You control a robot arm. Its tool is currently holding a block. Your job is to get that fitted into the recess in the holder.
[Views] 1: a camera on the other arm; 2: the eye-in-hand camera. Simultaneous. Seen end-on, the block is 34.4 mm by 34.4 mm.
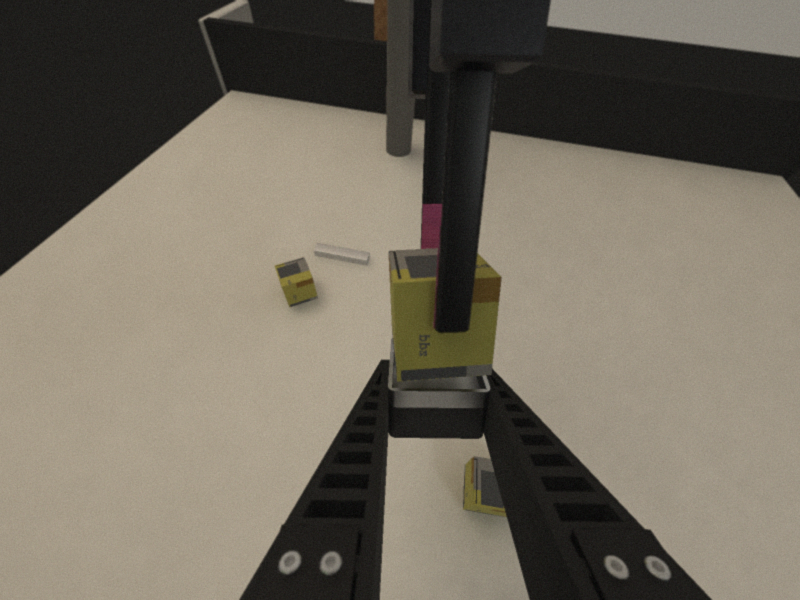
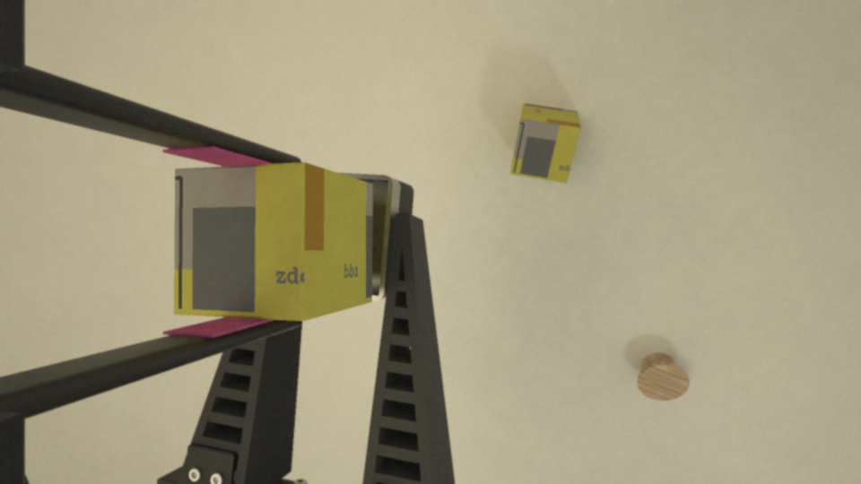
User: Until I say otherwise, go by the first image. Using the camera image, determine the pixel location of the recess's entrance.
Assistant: (435, 360)
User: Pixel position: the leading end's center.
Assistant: (436, 352)
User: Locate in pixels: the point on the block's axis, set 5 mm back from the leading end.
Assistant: (436, 342)
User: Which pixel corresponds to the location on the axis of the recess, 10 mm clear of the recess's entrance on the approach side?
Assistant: (436, 340)
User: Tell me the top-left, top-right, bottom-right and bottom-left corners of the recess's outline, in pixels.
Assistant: (394, 338), (469, 338), (486, 389), (392, 388)
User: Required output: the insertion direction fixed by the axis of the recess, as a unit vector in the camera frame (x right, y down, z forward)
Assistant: [-0.01, 0.91, 0.42]
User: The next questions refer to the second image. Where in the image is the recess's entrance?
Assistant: (330, 233)
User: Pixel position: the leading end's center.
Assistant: (320, 242)
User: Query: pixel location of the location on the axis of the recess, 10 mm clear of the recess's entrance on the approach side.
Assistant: (315, 233)
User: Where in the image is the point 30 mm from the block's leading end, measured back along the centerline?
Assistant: (259, 241)
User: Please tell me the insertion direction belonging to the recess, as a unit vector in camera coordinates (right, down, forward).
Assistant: [0.24, 0.00, 0.97]
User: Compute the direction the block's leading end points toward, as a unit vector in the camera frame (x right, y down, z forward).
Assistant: [0.27, 0.01, 0.96]
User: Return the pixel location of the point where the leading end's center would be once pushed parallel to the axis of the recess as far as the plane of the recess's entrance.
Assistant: (329, 242)
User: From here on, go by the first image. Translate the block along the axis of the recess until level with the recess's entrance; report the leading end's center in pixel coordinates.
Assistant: (435, 364)
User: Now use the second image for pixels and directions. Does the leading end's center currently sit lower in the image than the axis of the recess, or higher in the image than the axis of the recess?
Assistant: lower
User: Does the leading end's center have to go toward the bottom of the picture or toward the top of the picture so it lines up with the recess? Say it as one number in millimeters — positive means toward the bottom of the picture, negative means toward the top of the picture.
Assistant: -2.9
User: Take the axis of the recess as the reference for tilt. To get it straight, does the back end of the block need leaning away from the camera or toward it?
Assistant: Toward the camera
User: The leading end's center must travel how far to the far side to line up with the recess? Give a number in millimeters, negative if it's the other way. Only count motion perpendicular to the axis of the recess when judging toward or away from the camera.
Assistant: -0.3
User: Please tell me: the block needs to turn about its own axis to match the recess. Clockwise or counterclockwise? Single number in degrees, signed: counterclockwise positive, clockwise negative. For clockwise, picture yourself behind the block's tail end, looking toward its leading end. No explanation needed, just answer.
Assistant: -5
